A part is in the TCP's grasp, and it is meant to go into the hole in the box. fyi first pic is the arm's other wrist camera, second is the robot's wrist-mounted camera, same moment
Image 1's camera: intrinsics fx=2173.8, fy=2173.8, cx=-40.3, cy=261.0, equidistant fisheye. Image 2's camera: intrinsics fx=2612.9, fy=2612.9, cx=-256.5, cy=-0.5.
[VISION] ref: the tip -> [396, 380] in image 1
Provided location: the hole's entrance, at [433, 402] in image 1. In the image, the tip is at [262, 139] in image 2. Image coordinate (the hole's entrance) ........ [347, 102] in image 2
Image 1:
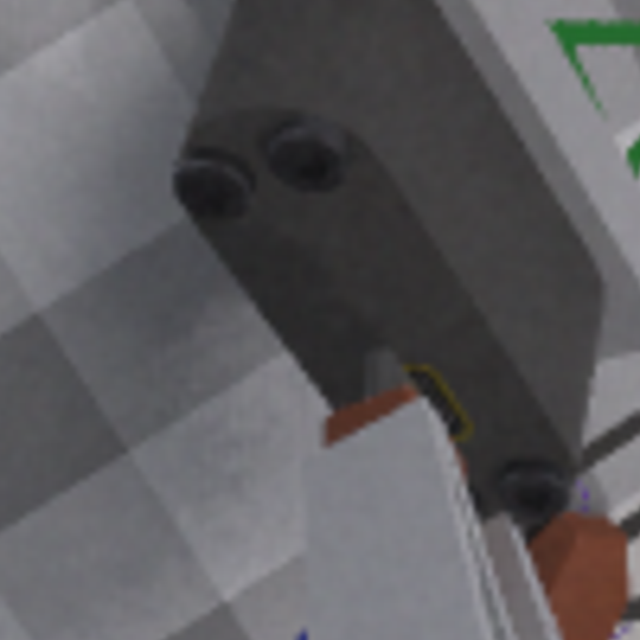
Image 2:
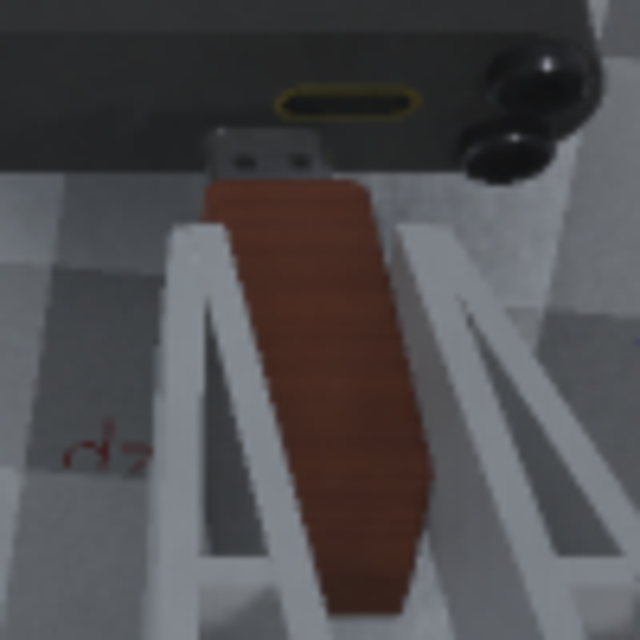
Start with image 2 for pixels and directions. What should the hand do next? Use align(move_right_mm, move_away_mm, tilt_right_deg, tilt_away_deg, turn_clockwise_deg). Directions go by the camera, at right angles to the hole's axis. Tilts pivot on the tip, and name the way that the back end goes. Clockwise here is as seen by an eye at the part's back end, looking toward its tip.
align(5.9, 1.8, -3, 11, 0)
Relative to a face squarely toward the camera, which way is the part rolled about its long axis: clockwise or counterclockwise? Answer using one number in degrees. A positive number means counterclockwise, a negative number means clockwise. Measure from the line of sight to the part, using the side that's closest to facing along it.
-15
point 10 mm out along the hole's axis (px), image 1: [413, 492]
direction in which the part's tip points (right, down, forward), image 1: [0.16, -0.63, 0.76]
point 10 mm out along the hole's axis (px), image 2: [367, 231]
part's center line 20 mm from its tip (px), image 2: [309, 377]
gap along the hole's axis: 3 mm
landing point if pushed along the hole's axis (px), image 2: [257, 100]
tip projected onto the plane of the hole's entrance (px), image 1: [403, 354]
